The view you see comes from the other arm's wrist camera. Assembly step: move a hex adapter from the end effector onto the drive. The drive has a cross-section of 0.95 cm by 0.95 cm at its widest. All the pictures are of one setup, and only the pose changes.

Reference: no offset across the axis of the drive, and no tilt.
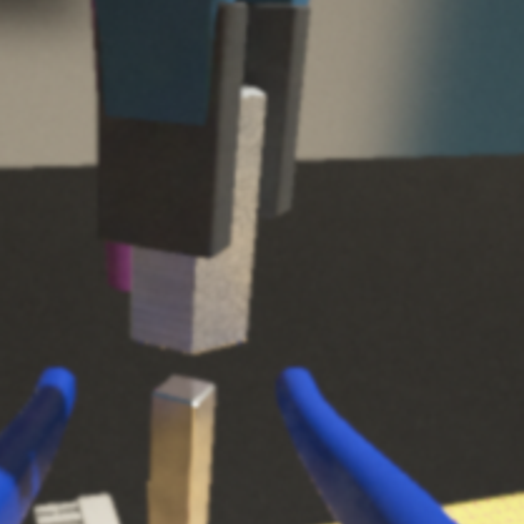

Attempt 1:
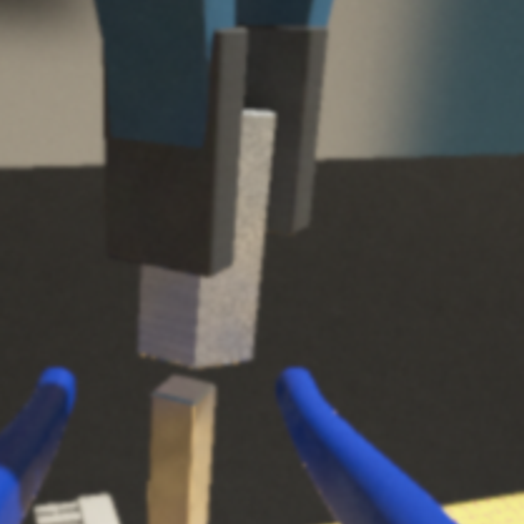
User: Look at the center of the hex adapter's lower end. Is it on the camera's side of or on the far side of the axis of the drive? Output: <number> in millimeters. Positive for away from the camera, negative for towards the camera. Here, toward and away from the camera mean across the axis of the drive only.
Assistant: -0.8
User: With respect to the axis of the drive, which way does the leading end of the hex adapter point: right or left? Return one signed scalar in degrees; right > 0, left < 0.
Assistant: -1.0
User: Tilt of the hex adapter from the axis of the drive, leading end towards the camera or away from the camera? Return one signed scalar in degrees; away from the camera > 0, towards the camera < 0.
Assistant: -4.4
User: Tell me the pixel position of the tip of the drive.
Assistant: (183, 387)

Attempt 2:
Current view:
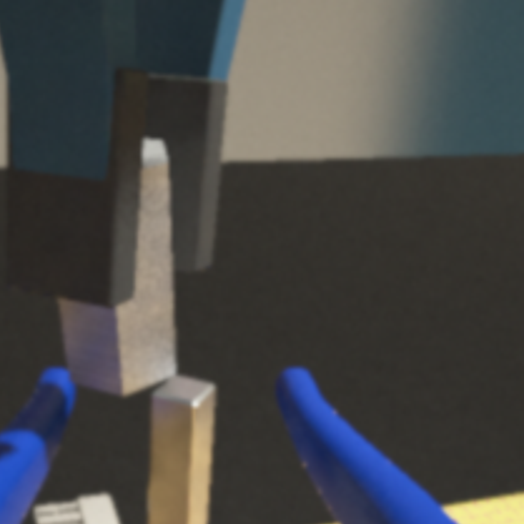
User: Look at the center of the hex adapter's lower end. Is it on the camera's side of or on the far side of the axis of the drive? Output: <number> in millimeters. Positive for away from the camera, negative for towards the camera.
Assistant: 6.1
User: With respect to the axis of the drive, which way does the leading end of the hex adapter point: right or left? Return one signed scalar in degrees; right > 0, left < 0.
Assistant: 3.7
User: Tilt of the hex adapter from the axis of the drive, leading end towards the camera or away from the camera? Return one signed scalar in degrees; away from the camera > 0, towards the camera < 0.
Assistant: 7.6
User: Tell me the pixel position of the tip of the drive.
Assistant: (183, 387)

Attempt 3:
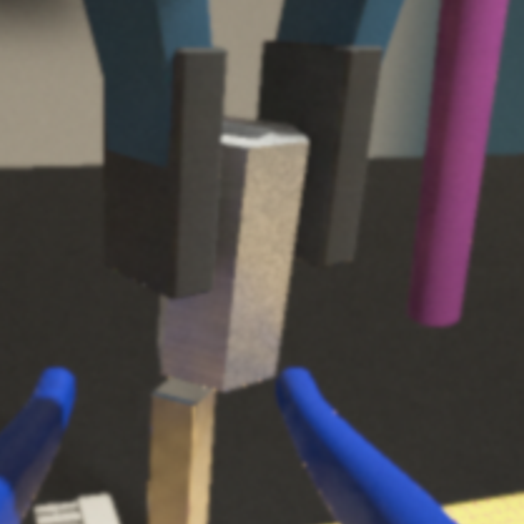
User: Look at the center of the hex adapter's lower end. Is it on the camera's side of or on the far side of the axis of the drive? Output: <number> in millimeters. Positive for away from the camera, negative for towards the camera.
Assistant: -2.4
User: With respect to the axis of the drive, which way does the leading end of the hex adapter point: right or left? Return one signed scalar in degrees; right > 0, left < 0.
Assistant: -1.7
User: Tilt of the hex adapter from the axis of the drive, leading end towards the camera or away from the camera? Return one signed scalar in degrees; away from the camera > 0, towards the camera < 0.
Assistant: 3.1
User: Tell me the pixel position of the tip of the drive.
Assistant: (183, 387)

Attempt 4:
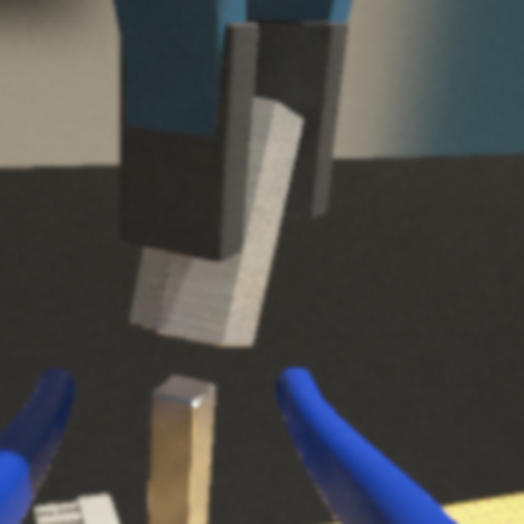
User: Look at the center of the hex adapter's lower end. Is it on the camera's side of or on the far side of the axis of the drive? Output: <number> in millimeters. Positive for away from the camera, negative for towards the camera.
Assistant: 1.2
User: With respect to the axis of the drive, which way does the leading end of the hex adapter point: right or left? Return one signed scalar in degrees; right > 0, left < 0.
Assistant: -9.3
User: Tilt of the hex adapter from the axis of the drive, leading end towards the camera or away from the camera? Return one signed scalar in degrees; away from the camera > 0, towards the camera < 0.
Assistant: -16.8
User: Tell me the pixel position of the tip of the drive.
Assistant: (183, 387)

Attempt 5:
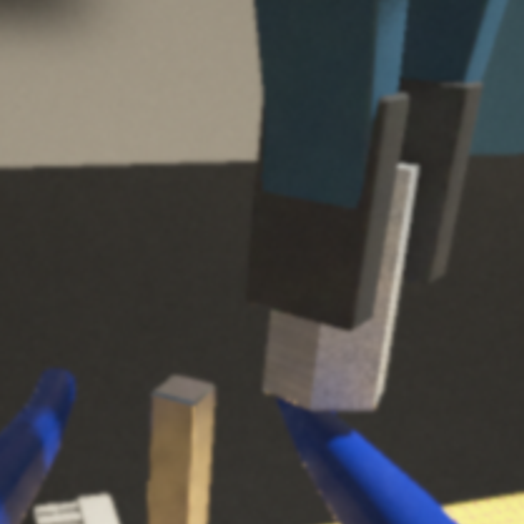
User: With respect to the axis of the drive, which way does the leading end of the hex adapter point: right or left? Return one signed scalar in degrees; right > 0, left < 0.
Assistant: -0.5
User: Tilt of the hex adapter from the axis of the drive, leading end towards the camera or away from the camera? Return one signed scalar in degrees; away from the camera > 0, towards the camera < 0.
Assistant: -7.2
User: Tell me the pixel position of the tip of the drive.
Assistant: (183, 387)
